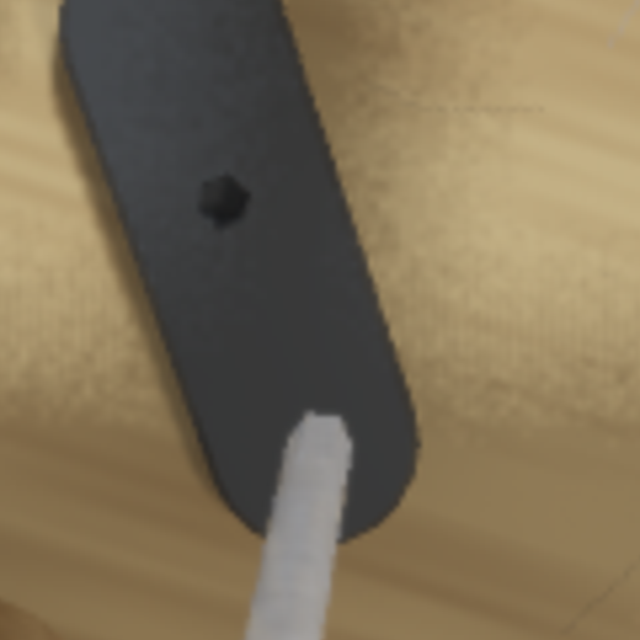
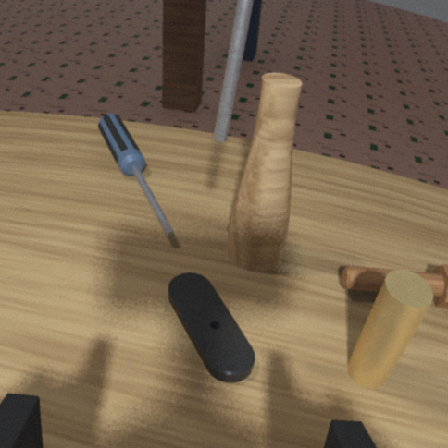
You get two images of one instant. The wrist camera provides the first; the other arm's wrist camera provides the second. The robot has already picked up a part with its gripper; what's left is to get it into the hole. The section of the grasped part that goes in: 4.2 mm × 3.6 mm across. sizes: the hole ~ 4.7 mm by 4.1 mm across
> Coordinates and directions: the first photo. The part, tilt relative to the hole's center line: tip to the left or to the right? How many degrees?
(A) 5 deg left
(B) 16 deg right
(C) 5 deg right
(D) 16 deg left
C

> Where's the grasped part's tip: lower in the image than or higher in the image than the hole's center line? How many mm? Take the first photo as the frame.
Higher, 0.7 mm

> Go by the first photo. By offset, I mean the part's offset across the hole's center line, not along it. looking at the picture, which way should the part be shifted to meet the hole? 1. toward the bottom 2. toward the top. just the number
1

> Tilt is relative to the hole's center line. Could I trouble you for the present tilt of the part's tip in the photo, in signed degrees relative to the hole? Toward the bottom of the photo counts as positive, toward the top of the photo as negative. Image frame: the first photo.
-2°

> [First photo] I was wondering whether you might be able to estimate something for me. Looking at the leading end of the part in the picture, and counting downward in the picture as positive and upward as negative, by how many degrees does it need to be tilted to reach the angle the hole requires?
+2°

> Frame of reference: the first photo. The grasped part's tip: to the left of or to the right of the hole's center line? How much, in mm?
Right, 5.5 mm

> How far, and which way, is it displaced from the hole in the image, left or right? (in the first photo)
5.5 mm right
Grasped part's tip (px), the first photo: (320, 440)
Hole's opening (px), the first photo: (223, 203)
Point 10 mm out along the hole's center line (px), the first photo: (224, 223)
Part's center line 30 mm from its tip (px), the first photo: (292, 587)
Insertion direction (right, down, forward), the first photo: [0.05, -0.43, 0.90]
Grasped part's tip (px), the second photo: (219, 139)
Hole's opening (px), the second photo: (215, 324)
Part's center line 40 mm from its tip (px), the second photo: (242, 17)
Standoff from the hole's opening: 89.2 mm
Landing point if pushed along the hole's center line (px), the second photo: (202, 326)
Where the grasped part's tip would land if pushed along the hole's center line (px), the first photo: (281, 195)

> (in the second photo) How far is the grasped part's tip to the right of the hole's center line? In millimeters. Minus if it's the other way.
-5.3

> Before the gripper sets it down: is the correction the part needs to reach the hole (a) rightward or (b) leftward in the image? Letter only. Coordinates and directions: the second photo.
a

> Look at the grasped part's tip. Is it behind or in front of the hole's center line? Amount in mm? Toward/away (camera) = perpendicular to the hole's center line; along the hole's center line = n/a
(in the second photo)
In front, 1.6 mm

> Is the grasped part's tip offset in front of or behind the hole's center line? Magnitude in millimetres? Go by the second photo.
In front, 1.6 mm
